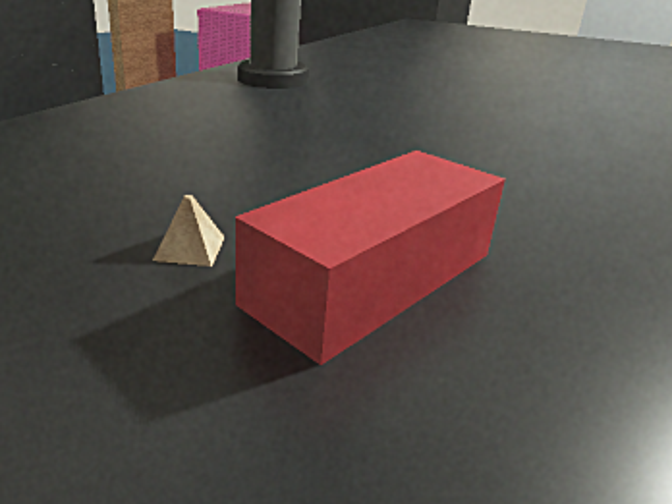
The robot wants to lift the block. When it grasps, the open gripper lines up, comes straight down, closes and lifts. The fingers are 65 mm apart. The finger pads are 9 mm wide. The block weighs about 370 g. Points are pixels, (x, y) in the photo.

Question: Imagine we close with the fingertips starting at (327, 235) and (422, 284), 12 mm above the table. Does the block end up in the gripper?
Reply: Yes
